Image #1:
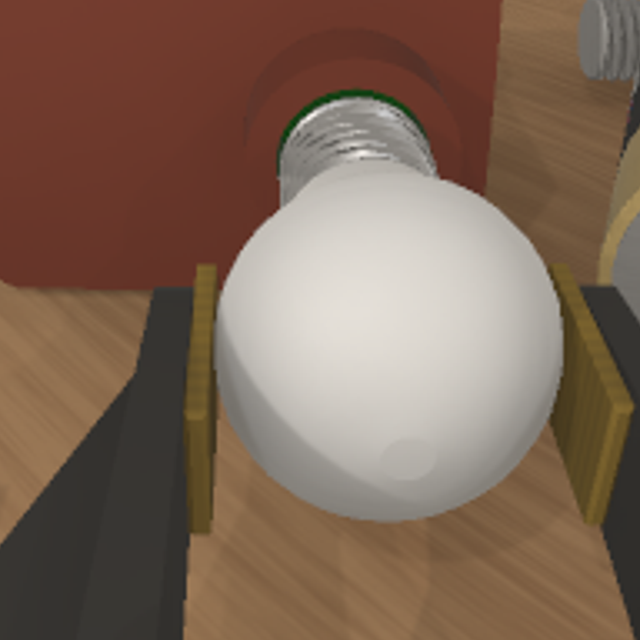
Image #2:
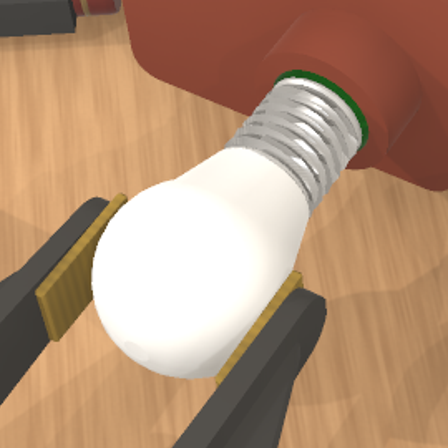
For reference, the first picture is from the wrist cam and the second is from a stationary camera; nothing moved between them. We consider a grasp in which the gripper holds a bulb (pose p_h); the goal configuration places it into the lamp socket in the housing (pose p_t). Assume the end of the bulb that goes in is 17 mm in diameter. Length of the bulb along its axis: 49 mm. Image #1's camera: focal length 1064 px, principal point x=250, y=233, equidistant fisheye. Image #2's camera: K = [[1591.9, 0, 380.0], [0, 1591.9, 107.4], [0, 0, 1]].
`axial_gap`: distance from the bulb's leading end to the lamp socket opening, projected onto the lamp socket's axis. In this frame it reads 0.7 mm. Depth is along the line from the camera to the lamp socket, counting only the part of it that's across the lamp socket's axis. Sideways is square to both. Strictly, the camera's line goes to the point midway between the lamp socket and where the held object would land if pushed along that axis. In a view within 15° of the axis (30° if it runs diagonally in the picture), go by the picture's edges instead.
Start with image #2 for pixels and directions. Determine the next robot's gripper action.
It's lined up and straight, so guide it straight in.
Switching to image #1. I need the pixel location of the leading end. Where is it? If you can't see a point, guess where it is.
x=354, y=164
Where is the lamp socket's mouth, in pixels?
x=353, y=162
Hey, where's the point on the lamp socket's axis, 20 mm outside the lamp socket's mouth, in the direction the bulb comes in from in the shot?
x=370, y=249
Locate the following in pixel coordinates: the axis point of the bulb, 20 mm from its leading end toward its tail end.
x=371, y=254
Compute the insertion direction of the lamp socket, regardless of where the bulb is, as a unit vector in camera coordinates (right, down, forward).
[0.01, -0.47, 0.88]
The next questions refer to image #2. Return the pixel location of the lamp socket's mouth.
x=320, y=112
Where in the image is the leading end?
x=318, y=115
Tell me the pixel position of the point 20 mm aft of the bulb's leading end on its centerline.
x=249, y=203
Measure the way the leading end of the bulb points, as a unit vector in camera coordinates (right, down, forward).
[0.48, -0.65, 0.58]
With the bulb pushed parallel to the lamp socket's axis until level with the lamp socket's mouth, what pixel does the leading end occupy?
x=320, y=112
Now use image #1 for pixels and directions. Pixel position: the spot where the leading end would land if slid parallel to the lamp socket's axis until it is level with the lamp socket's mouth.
x=354, y=161
